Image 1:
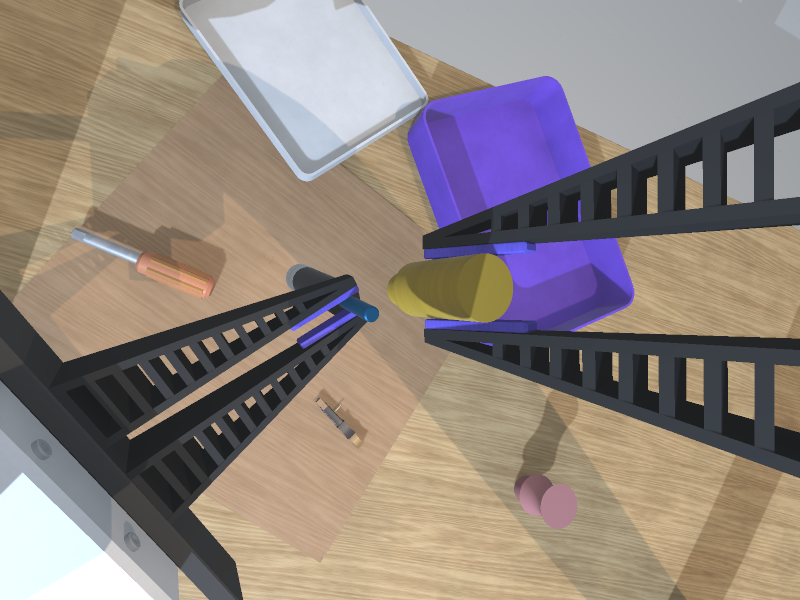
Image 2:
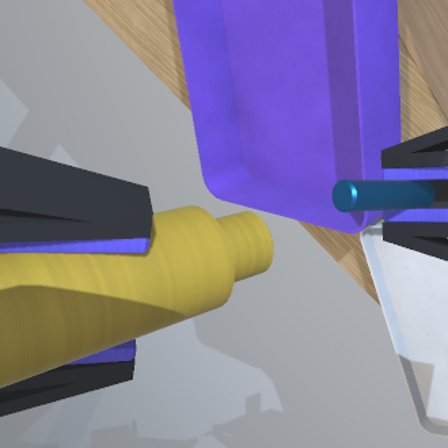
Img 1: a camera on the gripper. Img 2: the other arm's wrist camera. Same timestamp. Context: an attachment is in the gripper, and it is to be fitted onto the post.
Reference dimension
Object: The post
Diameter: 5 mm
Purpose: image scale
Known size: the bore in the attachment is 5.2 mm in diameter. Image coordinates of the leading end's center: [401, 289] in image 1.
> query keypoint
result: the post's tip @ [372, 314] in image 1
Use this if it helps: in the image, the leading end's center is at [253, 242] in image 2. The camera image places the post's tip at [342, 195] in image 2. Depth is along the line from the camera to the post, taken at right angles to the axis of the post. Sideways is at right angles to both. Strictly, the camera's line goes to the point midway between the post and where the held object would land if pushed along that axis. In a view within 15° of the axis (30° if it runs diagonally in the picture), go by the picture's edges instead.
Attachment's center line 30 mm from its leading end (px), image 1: [462, 288]
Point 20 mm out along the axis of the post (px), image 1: [404, 330]
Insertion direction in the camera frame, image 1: [-0.48, -0.19, 0.86]
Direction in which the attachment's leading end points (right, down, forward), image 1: [-0.46, -0.01, 0.89]
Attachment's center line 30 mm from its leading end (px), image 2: [43, 303]
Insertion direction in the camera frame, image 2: [0.64, -0.04, 0.77]
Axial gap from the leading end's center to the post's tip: 11 mm
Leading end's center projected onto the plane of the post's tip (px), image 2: [305, 237]
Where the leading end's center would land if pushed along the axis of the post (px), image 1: [384, 283]

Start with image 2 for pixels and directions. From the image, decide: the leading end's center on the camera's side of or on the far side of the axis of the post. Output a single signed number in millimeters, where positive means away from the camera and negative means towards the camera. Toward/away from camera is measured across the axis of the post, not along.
8

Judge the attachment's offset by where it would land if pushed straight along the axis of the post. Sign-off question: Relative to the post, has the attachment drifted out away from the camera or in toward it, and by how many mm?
Out away from the camera, 8 mm

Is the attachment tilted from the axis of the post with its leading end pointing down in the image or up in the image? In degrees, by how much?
Up, 9°

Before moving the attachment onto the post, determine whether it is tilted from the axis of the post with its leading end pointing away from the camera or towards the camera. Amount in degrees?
Towards, 4°
